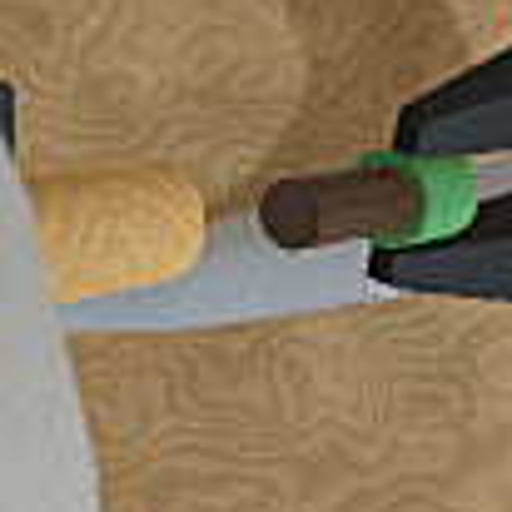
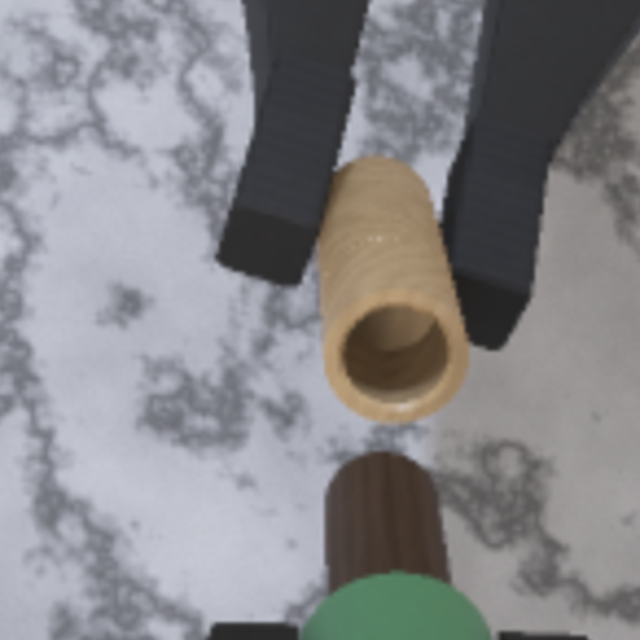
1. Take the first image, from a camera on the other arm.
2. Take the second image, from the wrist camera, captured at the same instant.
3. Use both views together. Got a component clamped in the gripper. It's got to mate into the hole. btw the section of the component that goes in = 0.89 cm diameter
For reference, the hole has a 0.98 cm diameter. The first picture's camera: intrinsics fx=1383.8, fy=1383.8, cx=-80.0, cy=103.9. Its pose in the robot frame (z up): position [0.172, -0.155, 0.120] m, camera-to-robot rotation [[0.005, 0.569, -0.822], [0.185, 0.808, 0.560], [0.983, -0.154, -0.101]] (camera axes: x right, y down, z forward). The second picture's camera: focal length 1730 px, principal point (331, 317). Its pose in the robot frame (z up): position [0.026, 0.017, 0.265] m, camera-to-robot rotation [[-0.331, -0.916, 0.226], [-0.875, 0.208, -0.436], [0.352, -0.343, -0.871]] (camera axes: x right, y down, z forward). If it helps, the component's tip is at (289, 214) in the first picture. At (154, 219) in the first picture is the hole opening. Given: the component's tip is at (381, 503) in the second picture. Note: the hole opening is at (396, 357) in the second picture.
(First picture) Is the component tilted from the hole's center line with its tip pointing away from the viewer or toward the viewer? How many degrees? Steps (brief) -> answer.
Tip at (289, 214)
30 mm back along its center line: (418, 192)
If it were straight, that would be at (418, 191)
The difference has a component of 0.9 px away from the viewer
At about 6.74 px/mm, that's 0.9 / 6.74 = 0.1 mm
Its back end leans asin(0.1 / 30) = 0° that way
So: 0°

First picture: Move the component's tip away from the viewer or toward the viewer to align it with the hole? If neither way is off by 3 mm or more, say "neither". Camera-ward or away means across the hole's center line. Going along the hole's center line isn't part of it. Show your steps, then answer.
The first picture: tip at (289, 214), hole at (154, 219)
The second picture: tip at (381, 503), hole at (396, 357)
Let g be the gap along the axis, d the offset away from the first picture's camera, and s the offset downward in the first picture
s ≈ 2.1 mm
In the first picture it looks 16.0 mm out along the axis: 0.65 g - 0.76 d + 0.01 s = 16.0
In the second picture it looks 10.9 mm out along the axis: 0.4 g + 0.72 d - 0.57 s = 10.9
Solving: g = 26.8 mm, d = 1.9 mm
So: neither
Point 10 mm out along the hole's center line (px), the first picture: (212, 209)
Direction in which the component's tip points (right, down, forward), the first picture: [-0.76, 0.05, -0.65]
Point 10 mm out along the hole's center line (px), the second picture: (403, 403)
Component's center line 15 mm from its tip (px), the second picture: (390, 606)
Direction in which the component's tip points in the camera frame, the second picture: [-0.02, -0.38, 0.93]
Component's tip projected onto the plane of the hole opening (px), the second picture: (366, 363)
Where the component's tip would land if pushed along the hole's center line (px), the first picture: (145, 240)
